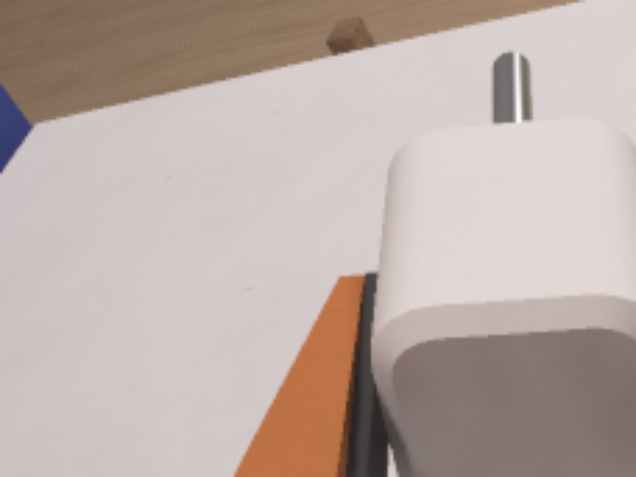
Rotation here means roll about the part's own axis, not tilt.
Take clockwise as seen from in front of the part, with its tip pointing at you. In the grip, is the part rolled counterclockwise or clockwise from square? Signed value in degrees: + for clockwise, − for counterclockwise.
3.2
